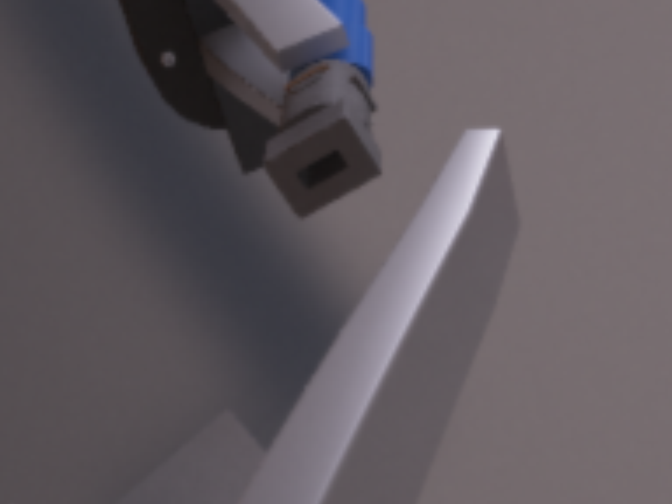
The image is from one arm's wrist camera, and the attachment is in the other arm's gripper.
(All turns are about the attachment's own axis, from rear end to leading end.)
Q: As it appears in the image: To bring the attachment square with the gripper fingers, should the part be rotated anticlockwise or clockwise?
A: Clockwise
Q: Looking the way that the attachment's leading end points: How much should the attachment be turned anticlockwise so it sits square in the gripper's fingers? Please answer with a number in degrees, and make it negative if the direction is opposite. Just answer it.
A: 14
